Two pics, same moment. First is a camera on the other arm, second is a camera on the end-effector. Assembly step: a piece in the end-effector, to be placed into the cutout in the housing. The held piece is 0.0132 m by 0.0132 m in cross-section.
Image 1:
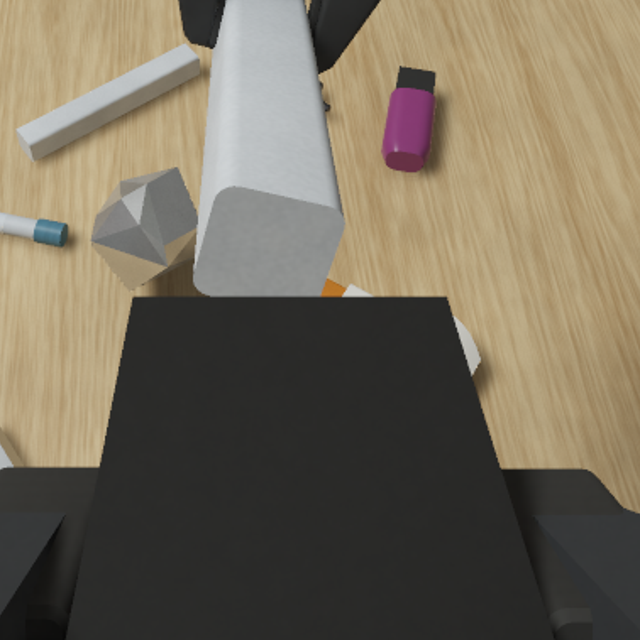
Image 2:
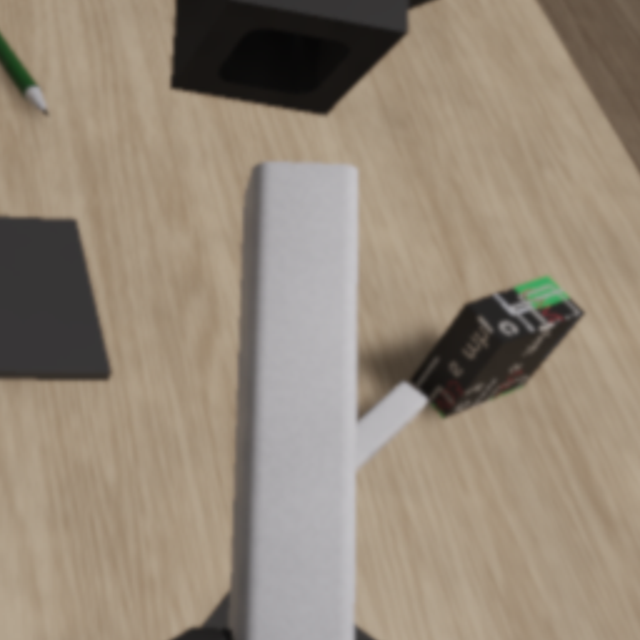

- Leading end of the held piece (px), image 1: [267, 252]
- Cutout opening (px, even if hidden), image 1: [287, 417]
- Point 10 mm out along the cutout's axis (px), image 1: [283, 343]
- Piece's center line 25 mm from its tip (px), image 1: [263, 142]
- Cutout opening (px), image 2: [281, 62]
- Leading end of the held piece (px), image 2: [298, 185]
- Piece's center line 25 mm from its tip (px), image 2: [294, 367]
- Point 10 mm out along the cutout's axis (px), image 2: [279, 128]
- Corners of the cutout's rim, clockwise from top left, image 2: [250, 24], [358, 44], [309, 97], [210, 79]
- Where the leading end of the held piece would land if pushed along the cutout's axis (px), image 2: [303, 50]
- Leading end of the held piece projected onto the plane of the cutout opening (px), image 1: [270, 381]
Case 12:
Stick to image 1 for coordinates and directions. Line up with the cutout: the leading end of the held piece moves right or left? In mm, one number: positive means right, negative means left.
1.2
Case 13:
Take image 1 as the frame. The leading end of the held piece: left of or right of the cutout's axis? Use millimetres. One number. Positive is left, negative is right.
1.2
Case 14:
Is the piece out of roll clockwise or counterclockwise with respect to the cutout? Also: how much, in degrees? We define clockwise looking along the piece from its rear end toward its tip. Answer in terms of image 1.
15° counterclockwise
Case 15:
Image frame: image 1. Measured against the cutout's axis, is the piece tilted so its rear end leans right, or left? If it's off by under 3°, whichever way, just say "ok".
ok
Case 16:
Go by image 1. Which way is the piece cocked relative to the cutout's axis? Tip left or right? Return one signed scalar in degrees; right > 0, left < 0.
0
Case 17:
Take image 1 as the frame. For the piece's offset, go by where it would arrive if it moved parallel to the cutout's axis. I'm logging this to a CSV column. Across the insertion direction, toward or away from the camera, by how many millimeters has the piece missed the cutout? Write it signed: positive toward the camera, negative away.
3.9
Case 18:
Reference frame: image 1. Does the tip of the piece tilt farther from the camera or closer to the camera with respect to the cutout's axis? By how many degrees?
1° farther
